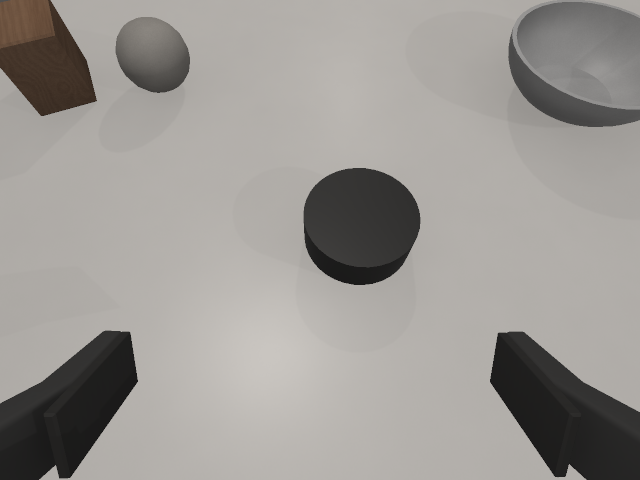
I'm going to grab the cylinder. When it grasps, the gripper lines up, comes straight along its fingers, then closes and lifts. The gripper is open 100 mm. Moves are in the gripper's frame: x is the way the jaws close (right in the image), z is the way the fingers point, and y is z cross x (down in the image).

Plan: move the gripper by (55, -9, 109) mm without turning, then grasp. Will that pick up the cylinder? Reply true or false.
false
